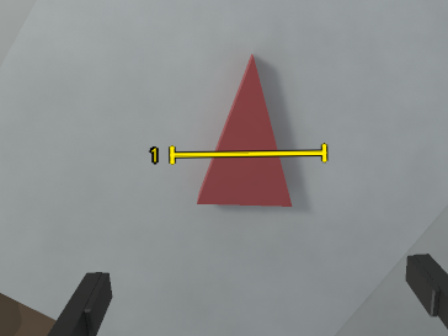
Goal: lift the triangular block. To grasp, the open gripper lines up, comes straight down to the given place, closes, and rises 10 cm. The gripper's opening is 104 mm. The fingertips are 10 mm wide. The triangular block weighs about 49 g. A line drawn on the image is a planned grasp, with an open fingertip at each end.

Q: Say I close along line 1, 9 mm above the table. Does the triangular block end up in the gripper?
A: Yes
